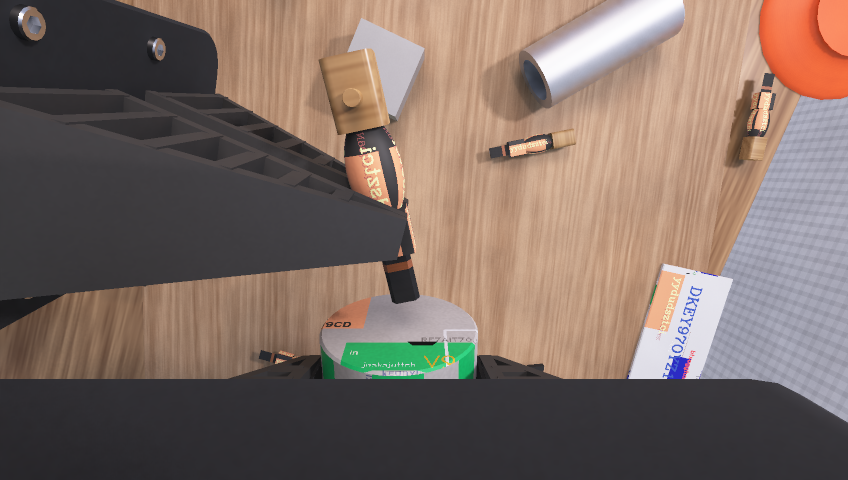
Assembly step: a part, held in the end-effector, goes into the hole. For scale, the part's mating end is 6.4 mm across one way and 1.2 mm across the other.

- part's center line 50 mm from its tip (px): (349, 65)
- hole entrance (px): (422, 343)
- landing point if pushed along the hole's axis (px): (406, 344)
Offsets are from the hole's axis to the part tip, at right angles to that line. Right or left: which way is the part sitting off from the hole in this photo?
left
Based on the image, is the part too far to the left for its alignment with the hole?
Yes
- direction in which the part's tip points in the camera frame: [0.20, 0.93, 0.30]
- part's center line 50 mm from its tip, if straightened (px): (402, 59)
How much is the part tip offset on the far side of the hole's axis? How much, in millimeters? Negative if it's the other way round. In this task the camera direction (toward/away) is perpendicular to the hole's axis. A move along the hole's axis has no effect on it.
-0.2
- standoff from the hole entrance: 10.9 mm
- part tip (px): (406, 301)
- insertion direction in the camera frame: [0.00, 0.95, 0.32]
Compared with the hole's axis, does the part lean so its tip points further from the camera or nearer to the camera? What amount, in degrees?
nearer, 1 degree
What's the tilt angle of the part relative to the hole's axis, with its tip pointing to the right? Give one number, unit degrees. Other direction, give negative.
12
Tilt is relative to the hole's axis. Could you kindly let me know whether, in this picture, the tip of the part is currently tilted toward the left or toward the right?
The tip is tilted toward the right.
